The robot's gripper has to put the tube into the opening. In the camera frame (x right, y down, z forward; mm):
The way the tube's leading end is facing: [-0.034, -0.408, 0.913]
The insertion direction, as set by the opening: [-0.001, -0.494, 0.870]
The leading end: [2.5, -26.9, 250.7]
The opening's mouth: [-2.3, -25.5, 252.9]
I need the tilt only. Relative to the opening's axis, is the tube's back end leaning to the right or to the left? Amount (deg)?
Right, 2°
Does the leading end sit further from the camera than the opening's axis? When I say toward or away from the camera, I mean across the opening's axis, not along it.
No
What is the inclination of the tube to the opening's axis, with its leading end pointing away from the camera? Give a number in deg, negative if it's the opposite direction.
6
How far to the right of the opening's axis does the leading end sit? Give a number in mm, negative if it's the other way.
4.8
